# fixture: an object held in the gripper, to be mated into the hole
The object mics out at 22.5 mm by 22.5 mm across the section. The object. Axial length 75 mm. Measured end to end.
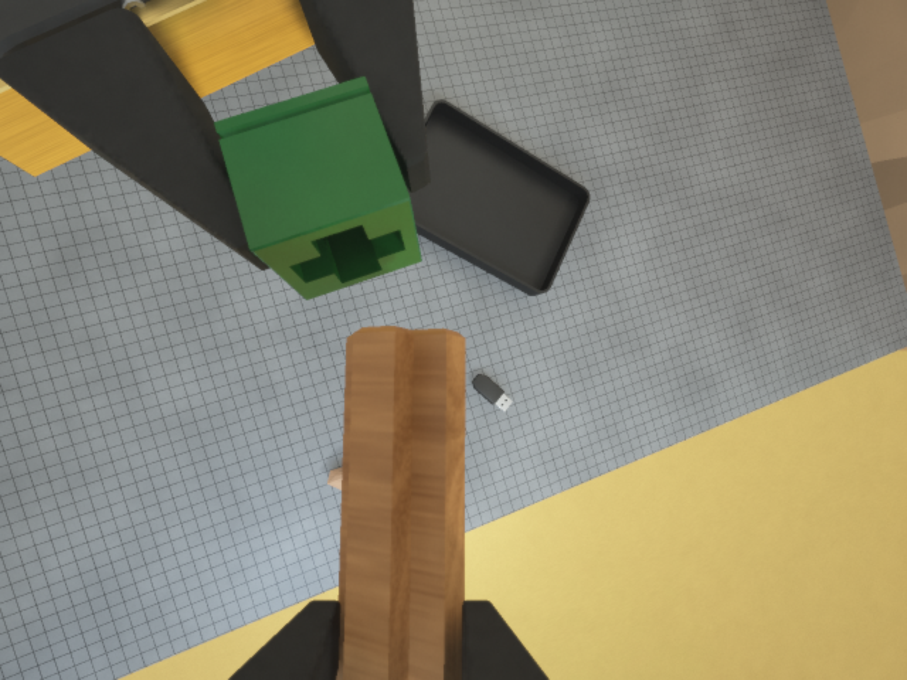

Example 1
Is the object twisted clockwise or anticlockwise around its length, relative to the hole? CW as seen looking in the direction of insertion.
Anticlockwise

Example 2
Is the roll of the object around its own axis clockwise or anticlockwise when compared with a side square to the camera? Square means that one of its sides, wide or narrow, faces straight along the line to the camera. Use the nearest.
Anticlockwise

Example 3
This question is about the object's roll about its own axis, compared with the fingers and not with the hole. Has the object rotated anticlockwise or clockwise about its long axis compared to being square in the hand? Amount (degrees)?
Anticlockwise, 25.0°

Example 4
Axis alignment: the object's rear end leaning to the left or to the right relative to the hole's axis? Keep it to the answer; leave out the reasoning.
Left

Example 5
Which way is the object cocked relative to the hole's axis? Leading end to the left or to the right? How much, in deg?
Right, 19.6°

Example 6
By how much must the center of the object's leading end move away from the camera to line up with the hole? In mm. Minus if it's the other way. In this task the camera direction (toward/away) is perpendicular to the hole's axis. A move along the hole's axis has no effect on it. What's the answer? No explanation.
3.2

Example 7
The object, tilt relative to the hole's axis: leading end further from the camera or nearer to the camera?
Nearer

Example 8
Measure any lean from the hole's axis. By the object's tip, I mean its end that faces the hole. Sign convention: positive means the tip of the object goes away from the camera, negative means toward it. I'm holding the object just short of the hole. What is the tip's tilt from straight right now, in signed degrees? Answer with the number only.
-8.1
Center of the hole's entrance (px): (350, 257)
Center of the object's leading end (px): (405, 332)
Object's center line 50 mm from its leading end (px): (401, 592)
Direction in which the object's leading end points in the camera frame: [0.01, -1.00, 0.10]
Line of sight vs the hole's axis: 64.6°
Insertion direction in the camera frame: [-0.34, -0.92, 0.20]
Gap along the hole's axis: 20.5 mm
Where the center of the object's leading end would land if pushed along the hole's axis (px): (374, 243)
